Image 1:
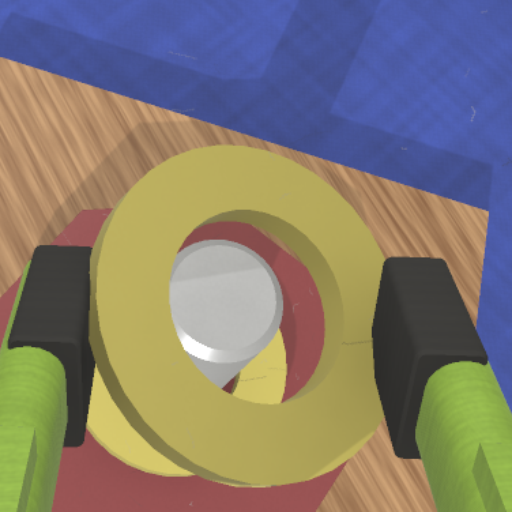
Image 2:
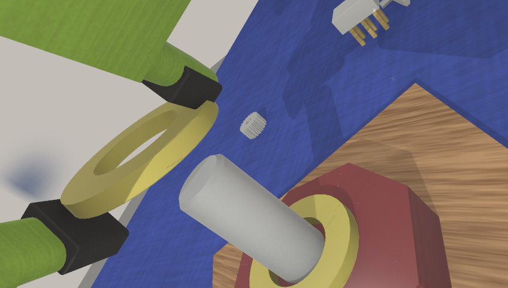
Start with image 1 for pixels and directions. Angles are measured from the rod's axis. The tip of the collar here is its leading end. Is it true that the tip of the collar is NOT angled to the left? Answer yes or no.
no
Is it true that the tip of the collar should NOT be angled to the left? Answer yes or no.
yes
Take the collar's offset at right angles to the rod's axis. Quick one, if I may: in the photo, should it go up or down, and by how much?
Up, 9.2 mm
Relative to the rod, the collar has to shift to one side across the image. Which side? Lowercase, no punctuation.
right
